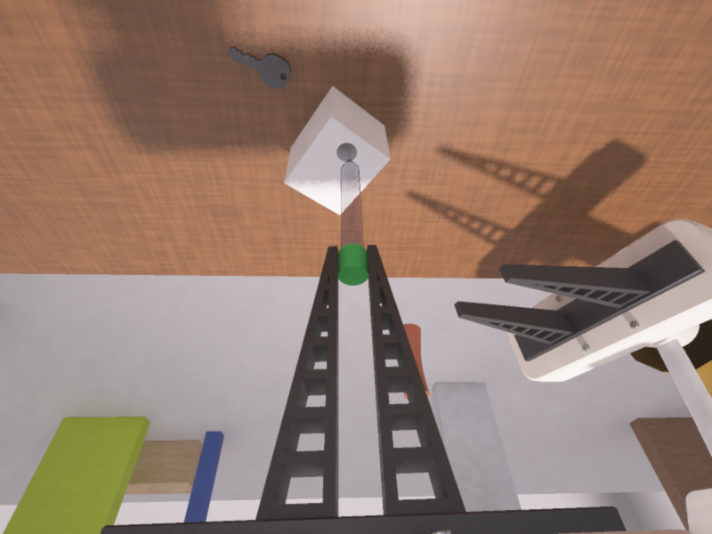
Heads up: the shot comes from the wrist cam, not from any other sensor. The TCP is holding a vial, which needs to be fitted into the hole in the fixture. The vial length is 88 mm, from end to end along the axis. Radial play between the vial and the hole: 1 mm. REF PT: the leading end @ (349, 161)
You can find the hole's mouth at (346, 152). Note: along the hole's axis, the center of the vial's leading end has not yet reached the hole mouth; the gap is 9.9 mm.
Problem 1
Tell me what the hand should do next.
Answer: Move the vial 2 mm left. Then slide it straight in.
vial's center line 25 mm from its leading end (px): (350, 186)
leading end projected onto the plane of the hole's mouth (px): (349, 152)
